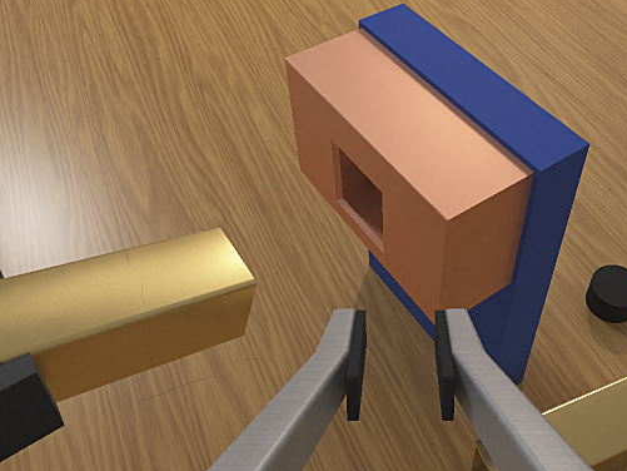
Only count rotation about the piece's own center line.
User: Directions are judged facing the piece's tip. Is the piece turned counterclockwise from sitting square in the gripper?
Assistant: yes

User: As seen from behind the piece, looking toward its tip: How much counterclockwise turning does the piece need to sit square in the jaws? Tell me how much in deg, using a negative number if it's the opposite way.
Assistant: +11

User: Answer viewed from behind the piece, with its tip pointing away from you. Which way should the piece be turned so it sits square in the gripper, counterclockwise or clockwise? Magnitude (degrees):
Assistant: counterclockwise, 11°
